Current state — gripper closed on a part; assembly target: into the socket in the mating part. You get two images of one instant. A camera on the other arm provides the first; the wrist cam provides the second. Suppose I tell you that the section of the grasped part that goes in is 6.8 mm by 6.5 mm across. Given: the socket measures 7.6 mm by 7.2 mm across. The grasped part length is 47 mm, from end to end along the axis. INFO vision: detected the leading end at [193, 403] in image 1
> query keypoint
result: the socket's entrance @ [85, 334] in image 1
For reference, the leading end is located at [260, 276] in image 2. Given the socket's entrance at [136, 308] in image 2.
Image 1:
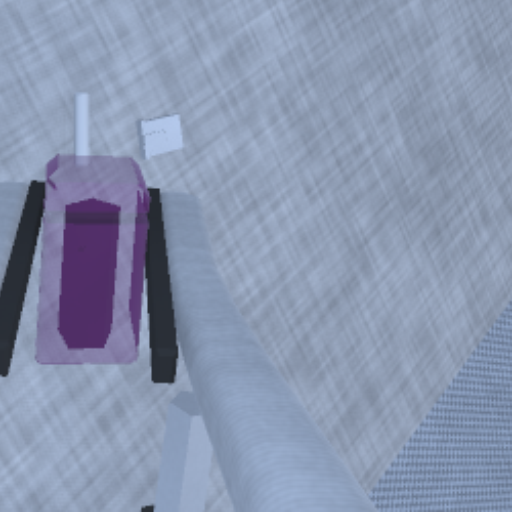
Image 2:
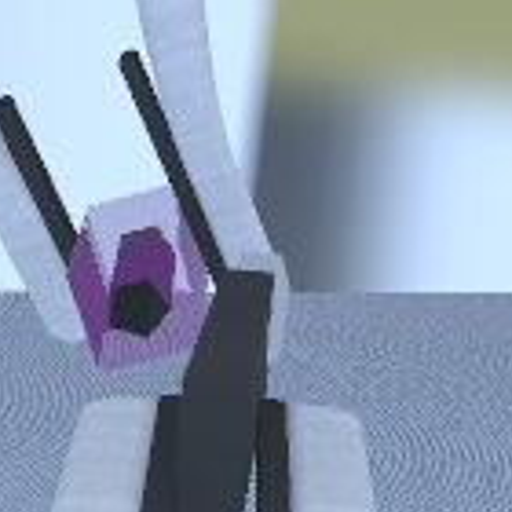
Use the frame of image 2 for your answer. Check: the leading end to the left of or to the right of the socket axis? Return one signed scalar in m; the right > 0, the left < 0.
0.0138
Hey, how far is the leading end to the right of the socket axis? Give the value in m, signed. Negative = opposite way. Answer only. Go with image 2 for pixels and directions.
0.0138
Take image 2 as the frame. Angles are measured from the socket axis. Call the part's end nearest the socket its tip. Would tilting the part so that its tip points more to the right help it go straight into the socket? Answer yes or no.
no
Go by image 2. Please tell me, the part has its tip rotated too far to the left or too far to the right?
Too far to the right.
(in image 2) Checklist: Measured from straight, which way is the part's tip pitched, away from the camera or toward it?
The tip is pitched 5.4° away from the camera.
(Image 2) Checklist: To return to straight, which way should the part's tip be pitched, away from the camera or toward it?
The tip should be pitched 5.4° toward the camera.
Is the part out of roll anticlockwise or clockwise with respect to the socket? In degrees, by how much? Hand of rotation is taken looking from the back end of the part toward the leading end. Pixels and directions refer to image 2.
Clockwise, 19.2°
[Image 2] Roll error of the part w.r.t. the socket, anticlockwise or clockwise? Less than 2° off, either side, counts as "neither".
Clockwise
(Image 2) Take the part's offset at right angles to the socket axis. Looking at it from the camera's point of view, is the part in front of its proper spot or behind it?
front
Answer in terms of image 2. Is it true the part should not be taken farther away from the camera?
No
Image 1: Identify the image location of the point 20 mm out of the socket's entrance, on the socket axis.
[76, 465]
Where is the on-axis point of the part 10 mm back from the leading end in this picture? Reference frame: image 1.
[183, 475]
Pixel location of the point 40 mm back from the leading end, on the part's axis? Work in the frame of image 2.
[219, 427]
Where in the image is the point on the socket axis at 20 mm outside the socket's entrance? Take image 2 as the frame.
[124, 389]
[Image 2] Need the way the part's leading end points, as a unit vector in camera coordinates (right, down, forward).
[0.04, -0.15, 0.99]
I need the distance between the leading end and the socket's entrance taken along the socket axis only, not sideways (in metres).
0.0085 m
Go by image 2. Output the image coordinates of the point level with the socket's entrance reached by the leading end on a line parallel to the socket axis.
[258, 248]
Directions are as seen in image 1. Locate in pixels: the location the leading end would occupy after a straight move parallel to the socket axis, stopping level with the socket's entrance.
[198, 346]
